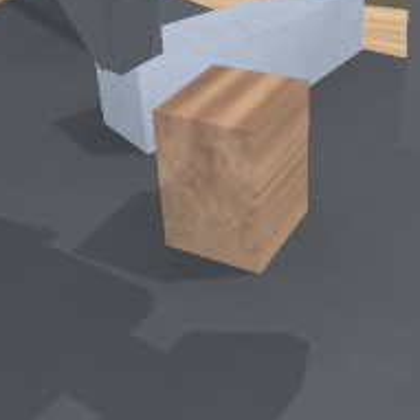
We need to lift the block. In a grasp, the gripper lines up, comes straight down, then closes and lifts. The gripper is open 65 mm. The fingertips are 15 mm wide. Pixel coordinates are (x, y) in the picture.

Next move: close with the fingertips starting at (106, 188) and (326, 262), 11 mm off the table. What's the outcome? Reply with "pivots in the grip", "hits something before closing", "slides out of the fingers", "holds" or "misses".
holds
